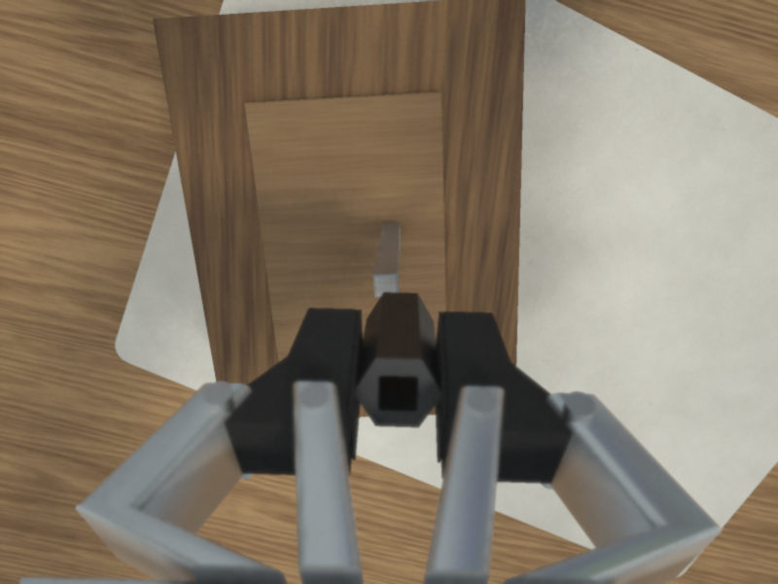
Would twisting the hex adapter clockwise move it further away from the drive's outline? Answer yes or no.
Yes
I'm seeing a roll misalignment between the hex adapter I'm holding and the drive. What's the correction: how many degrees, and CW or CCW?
4.0° CCW
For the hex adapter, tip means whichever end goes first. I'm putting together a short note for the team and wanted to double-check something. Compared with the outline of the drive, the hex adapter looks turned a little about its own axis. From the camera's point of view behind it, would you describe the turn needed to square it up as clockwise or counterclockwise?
Counterclockwise
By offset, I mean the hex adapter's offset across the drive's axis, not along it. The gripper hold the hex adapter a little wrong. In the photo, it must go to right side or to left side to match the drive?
Left side
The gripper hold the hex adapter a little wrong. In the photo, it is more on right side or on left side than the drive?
Right side
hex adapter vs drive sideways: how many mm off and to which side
4 mm, right
